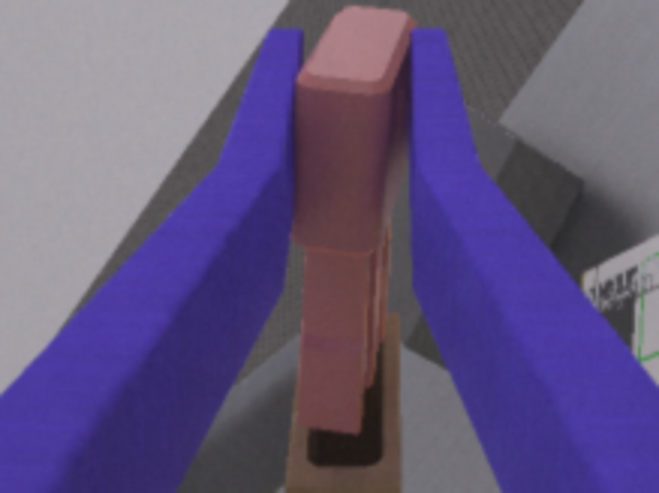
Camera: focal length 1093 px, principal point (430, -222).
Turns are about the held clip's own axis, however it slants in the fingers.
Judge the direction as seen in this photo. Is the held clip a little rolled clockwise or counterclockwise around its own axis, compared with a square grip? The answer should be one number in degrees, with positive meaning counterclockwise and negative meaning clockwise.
-9
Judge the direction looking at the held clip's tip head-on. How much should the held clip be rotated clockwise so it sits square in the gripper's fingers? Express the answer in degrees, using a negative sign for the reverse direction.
9
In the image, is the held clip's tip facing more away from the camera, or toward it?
away
